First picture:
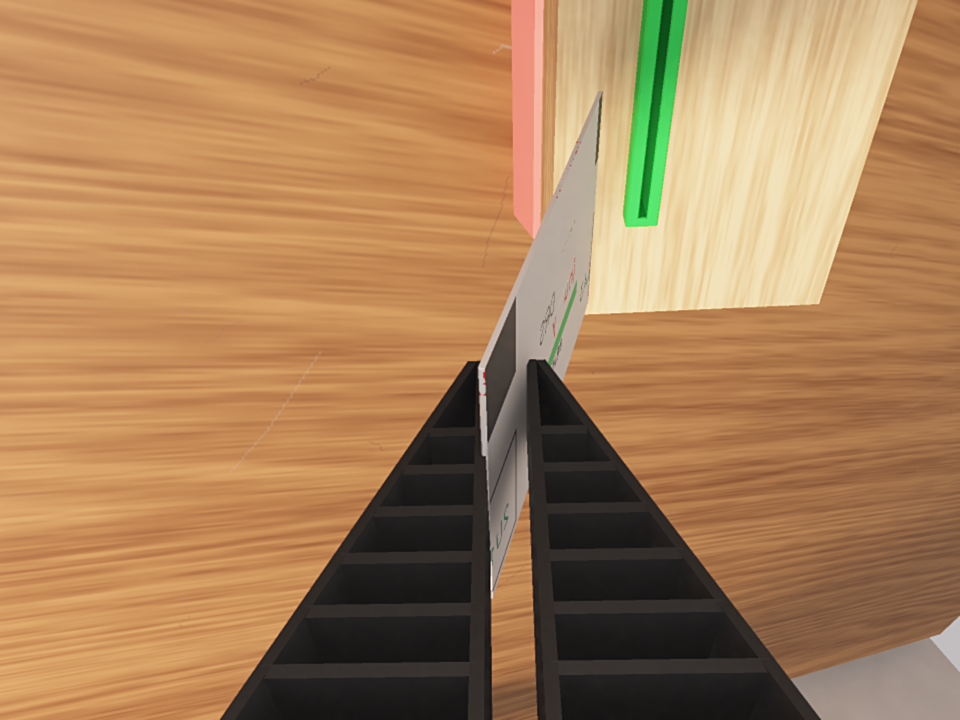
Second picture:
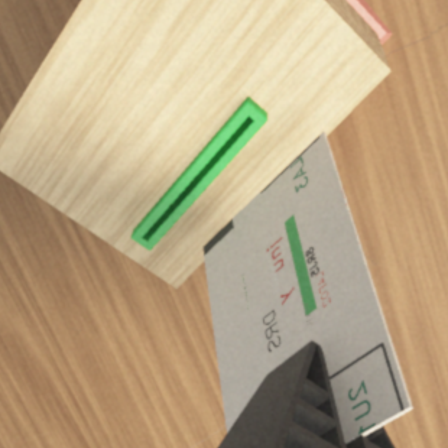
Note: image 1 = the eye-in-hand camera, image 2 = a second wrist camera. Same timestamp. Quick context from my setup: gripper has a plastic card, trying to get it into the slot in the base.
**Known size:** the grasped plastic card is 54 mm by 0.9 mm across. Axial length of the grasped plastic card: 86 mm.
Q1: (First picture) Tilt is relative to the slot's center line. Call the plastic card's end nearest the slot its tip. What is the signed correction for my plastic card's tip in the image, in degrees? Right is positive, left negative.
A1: -16°
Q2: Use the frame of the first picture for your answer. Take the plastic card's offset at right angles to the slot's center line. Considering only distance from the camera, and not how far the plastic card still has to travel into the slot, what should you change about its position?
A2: Move it closer to the camera
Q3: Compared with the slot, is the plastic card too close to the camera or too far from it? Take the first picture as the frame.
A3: Too far
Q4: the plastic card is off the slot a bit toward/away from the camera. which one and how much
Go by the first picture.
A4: away, 11.1 mm
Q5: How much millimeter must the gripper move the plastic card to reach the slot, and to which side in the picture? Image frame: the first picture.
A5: 17.6 mm to the right
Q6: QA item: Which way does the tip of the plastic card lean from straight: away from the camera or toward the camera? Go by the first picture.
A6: The tip leans 9° away from the camera.
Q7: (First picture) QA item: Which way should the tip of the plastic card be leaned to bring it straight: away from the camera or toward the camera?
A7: The tip should be leaned 9° toward the camera.
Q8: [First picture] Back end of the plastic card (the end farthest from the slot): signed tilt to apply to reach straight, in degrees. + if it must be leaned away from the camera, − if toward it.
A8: 9°
